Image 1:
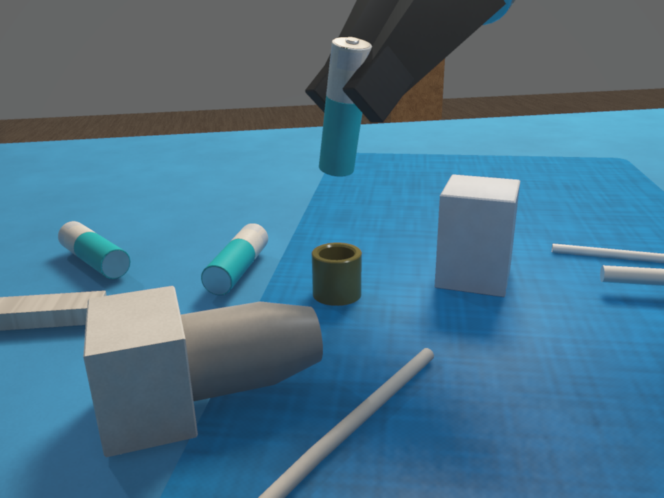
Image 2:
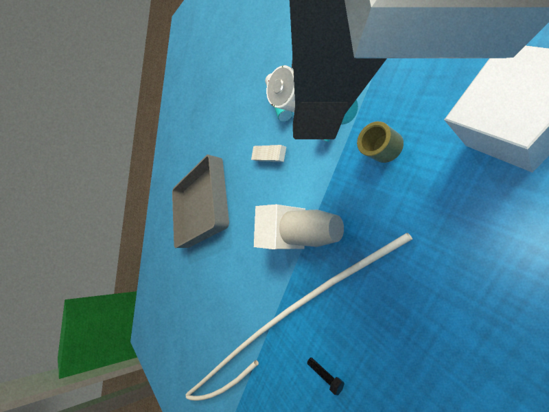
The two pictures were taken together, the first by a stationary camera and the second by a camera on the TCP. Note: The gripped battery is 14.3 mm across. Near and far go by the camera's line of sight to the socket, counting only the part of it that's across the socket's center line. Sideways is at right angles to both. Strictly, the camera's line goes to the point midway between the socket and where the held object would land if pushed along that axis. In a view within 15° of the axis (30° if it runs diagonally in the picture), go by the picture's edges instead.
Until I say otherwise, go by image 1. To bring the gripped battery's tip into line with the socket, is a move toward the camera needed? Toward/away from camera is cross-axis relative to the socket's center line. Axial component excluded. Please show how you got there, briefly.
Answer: Image 1: leading end at [336, 169], socket at [336, 251]
Image 2: leading end at [344, 109], socket at [372, 138]
Let g be the gap along the axis, d the offset away from image 1's camera, and s the offset to the right in image 1
s ≈ 0.3 mm
In image 1 it looks 33.3 mm out along the axis: 0.92 g + 0.4 d = 33.3
In image 2 it looks -4.8 mm across the axis (down is positive): -0.92 d - 0.38 s = -4.8
Solving: g = 34.0 mm, d = 5.1 mm
Final answer: yes
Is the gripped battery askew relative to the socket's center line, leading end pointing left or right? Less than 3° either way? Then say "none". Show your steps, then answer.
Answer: Leading end at [336, 169]
50 mm back along its center line: [352, 42]
If it were straight, that would be at [334, 37]
The difference has a component of 17.1 px right
At about 2.76 px/mm, that's 17.1 / 2.76 = 6.2 mm
Its back end leans asin(6.2 / 50) = 7° that way, so its leading end points left
Final answer: left
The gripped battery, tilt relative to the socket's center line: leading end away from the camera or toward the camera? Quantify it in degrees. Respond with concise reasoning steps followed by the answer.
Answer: If it were straight, the gripped battery would be seen about 74° from end-on
It's seen about 64° from end-on
Its back end leans 74 - 64 = 10° toward the camera, so its leading end points away from the camera
Final answer: away, 10°
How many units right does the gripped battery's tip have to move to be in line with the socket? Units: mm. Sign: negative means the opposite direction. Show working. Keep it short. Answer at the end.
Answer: Leading end at [336, 169], socket at [336, 251]
Gap along the axis ≈ 34.1 mm
Pushed straight in, it lands at [337, 247]
Its miss has a component of 0.8 px right
Scale that way ≈ 2.38 px/mm
Offset = 0.8 / 2.38 = 0.3 mm
Final answer: -0.3
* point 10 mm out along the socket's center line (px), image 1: [336, 229]
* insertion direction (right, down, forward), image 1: [0.02, 0.92, 0.40]
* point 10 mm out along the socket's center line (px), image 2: [364, 133]
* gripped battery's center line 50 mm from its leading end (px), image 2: [279, 86]
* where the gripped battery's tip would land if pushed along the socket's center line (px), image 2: [375, 130]
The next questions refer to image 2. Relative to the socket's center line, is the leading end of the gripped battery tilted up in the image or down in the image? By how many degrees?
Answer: up, 7°
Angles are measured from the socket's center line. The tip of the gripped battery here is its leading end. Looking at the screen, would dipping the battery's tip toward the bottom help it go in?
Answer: Yes
